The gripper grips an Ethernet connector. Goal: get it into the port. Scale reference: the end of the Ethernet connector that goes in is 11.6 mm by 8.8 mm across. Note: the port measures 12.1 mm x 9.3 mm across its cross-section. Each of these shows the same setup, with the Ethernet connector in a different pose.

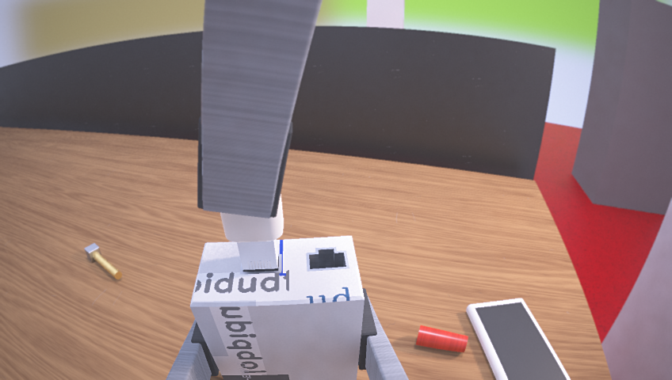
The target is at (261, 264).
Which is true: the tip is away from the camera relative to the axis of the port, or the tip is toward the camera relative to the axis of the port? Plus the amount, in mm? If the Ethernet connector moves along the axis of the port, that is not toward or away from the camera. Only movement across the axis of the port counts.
0.0 mm

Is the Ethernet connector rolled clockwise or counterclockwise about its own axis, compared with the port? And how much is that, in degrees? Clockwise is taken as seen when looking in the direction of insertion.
0.0°

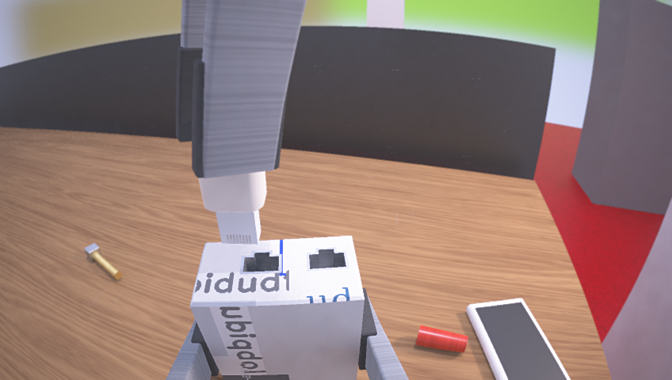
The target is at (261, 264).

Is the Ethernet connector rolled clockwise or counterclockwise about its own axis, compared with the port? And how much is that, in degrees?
Clockwise, 3.8°

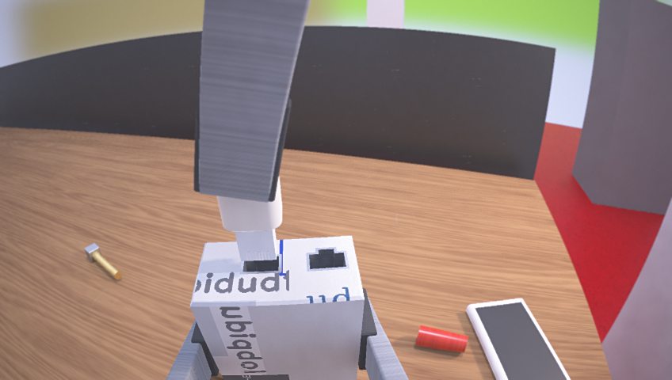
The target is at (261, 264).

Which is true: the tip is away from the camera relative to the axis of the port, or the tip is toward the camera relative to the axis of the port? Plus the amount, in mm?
0.0 mm

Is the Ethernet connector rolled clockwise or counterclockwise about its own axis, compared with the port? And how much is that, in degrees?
0.0°

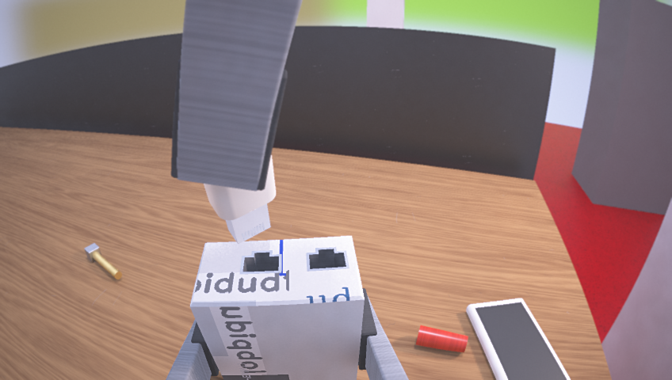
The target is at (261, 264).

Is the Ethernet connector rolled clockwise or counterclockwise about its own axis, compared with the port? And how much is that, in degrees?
Counterclockwise, 32.1°

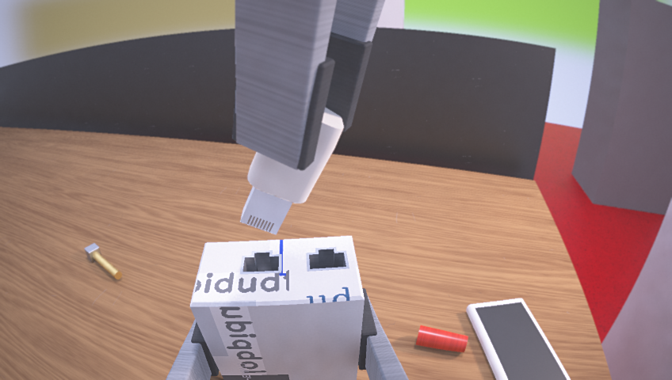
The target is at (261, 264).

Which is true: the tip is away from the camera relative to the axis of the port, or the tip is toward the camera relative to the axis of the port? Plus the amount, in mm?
0.0 mm

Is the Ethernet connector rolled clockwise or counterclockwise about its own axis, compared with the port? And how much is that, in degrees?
Clockwise, 2.0°

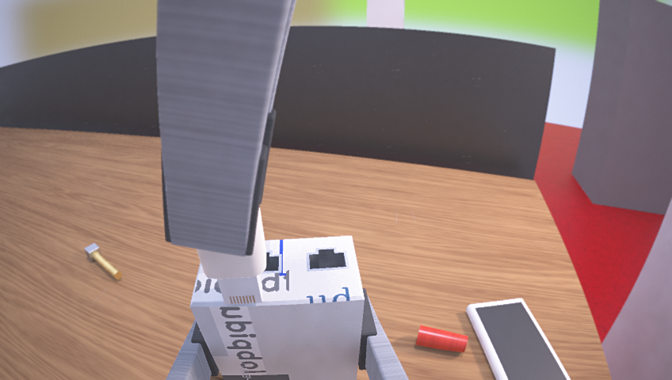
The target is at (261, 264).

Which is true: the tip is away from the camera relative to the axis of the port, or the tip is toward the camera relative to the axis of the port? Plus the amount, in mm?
Toward, 12.8 mm

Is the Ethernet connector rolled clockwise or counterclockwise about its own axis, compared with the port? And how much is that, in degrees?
Counterclockwise, 2.2°

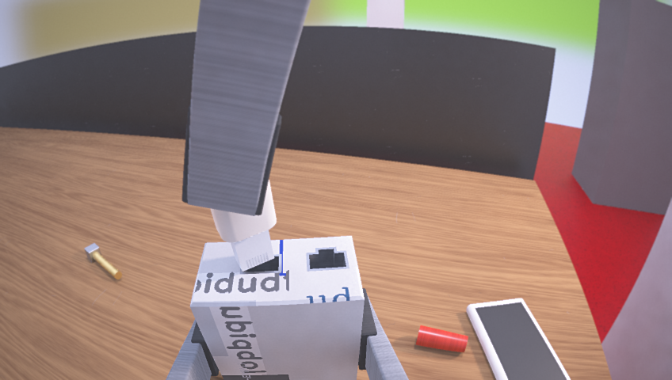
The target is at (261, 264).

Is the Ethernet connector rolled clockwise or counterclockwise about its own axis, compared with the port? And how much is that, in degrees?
Counterclockwise, 26.3°

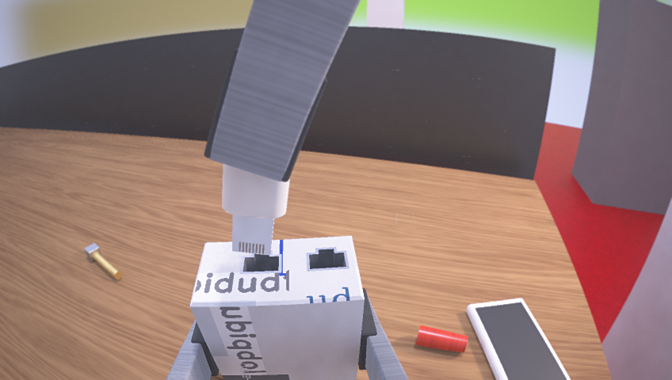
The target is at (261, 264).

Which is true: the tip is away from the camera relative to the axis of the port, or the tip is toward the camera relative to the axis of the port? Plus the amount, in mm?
Toward, 5.2 mm

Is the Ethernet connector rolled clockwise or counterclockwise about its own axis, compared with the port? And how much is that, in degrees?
Clockwise, 1.2°
